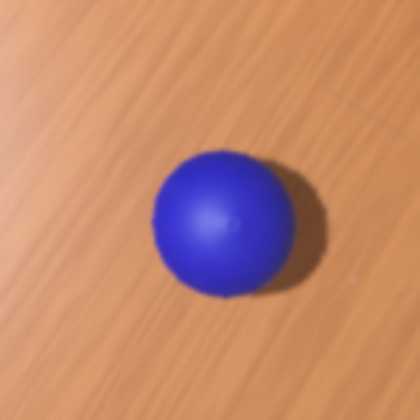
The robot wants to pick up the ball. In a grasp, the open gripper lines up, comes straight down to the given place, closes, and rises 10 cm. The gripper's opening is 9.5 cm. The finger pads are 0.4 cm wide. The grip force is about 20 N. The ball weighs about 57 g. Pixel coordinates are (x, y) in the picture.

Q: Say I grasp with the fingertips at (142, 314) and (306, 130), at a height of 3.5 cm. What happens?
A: It's held firmly, and lifts cleanly.
